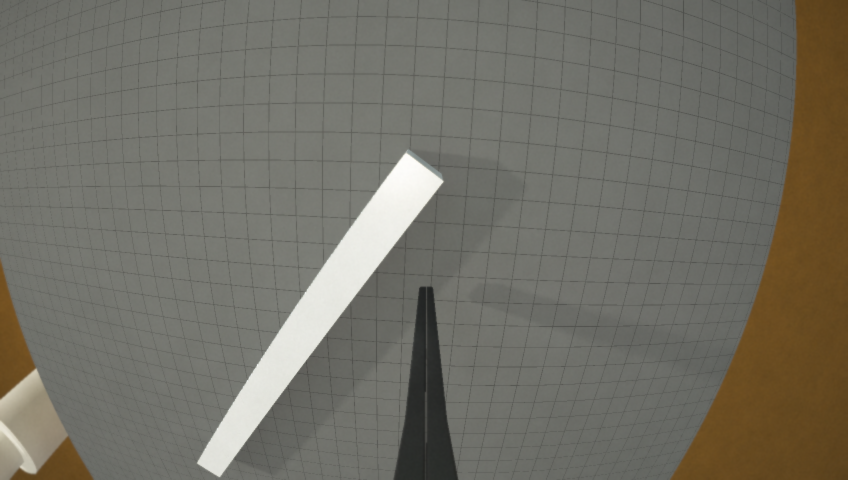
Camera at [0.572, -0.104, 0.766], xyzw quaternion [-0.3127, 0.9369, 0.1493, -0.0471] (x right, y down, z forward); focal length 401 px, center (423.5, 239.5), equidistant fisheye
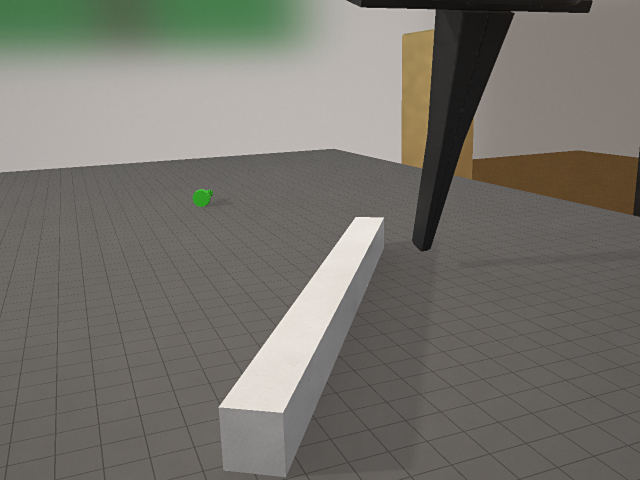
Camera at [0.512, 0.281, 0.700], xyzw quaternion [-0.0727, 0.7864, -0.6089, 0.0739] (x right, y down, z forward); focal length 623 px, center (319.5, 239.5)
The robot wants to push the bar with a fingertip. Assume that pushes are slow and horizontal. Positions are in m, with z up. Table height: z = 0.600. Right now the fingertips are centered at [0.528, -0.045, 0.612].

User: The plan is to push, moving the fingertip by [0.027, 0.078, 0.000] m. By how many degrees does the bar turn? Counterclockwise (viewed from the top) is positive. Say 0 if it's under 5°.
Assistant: 0

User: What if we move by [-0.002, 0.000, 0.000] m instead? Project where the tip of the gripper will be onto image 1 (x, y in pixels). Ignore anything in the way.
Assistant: [429, 295]

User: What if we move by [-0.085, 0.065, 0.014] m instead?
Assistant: [479, 474]

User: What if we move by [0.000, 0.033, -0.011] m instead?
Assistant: [384, 333]

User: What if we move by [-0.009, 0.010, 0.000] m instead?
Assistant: [428, 321]

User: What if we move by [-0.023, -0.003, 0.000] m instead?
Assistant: [473, 316]
